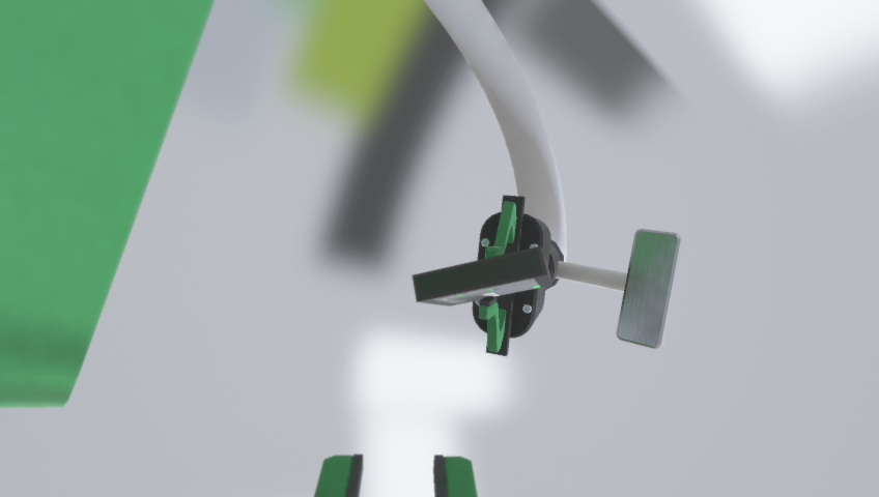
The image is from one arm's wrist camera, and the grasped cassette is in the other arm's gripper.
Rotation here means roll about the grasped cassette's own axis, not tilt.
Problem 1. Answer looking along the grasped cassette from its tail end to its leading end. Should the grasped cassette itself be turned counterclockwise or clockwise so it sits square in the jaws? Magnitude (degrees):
Counterclockwise, 20 deg
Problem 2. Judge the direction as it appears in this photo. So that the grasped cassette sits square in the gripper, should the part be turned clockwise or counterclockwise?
Clockwise
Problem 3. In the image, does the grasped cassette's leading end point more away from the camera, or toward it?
Toward
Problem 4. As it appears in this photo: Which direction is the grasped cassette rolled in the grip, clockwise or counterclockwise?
Counterclockwise
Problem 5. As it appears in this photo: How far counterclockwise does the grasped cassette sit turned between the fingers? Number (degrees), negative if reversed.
20
